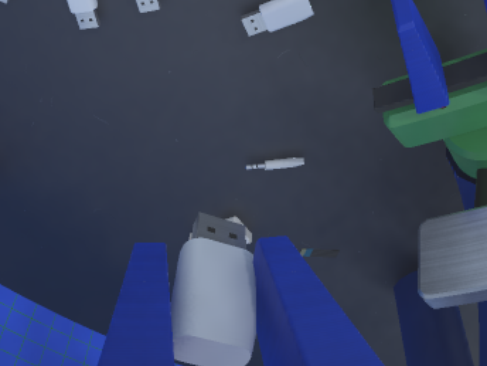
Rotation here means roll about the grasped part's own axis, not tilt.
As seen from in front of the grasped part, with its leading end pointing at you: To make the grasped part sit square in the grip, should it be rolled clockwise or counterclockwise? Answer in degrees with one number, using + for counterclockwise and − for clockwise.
-17
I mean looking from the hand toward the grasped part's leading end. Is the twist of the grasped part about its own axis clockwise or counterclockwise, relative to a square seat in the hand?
clockwise
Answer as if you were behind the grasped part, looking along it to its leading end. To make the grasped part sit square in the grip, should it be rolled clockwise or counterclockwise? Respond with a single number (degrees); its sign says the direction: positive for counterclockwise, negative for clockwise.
+17
